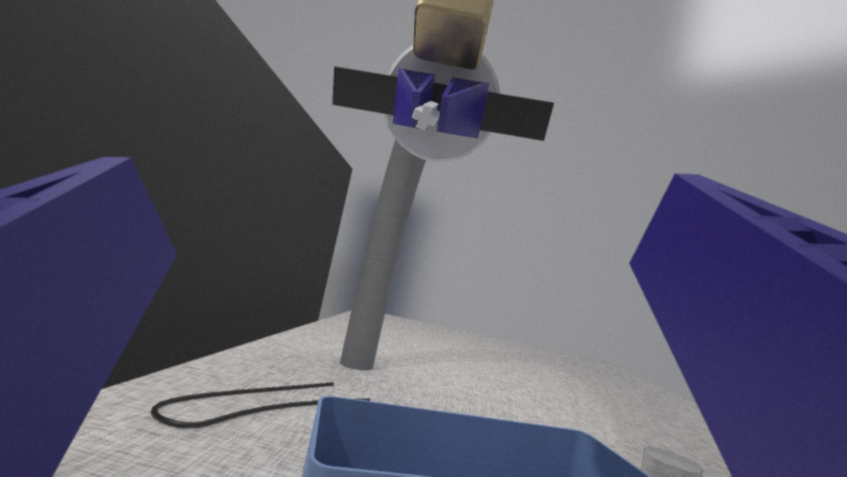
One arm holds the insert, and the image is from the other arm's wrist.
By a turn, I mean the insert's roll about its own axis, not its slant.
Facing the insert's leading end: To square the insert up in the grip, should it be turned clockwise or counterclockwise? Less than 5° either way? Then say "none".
Counterclockwise
